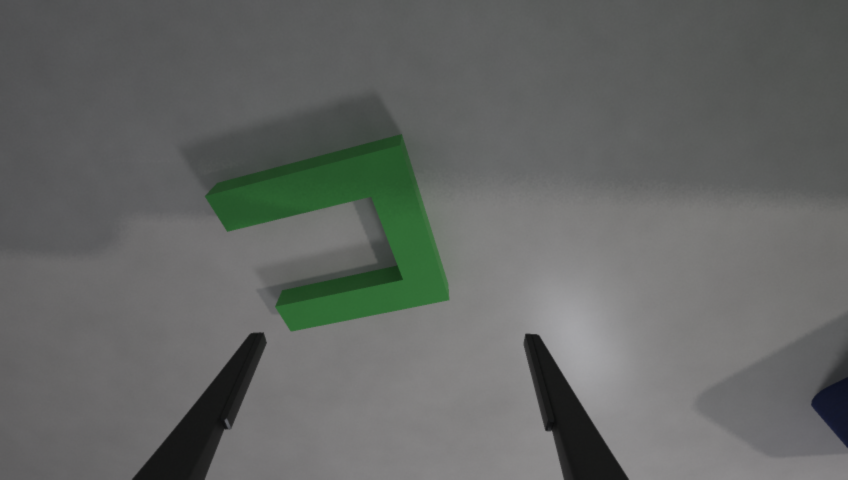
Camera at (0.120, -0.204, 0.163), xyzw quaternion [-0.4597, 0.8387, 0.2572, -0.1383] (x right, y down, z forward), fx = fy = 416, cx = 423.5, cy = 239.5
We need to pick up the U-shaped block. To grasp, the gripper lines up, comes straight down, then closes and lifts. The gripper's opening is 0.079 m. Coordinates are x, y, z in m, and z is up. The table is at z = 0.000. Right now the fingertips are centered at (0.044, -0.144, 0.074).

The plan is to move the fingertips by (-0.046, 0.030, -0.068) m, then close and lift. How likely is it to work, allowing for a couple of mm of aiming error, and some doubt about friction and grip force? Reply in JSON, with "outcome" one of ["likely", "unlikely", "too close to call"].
{"outcome": "unlikely"}
